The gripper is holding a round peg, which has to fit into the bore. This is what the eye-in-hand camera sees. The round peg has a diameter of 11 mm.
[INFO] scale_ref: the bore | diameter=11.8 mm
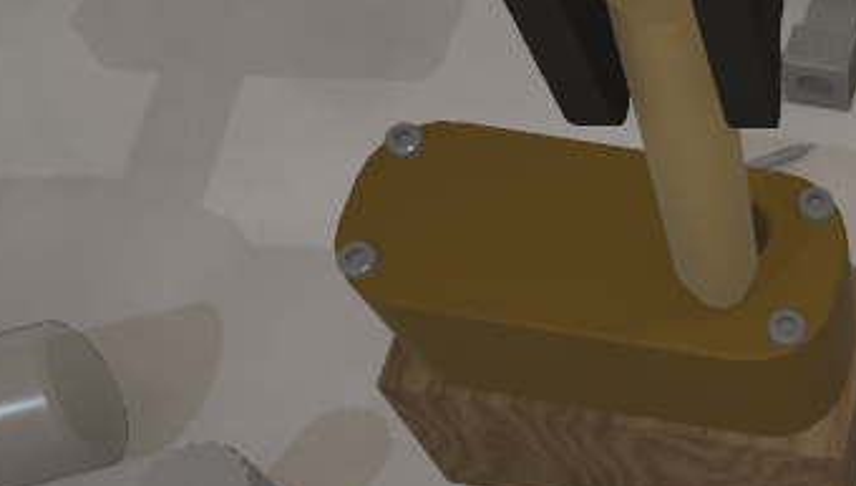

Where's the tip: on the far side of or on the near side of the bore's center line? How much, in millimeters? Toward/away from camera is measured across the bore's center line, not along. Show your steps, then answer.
Tip at (721, 287), bore at (727, 229)
Gap along the axis ≈ 0.4 mm
Pushed straight in, it lands at (721, 288)
Its miss has a component of 55.4 px to the near side
Scale that way ≈ 6.14 px/mm
Offset = 55.4 / 6.14 = 9.0 mm
Final answer: 9.0 mm to the near side
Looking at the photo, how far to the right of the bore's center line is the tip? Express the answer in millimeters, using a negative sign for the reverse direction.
-3.0
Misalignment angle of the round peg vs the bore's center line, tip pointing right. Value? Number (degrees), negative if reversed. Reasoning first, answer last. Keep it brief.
Tip at (721, 287)
50 mm back along its center line: (670, 27)
If it were straight, that would be at (640, 32)
The difference has a component of 30.2 px right
At about 10.06 px/mm, that's 30.2 / 10.06 = 3.0 mm
Its back end leans asin(3.0 / 50) = 3° that way, so its tip points left
Final answer: -3
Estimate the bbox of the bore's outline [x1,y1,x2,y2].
[685, 195, 768, 265]
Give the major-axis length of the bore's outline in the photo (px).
83
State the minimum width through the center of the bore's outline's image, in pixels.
70
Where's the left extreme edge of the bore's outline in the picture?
(686, 240)
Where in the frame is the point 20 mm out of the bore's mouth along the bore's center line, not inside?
(701, 142)
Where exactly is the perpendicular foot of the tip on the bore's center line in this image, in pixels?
(726, 228)
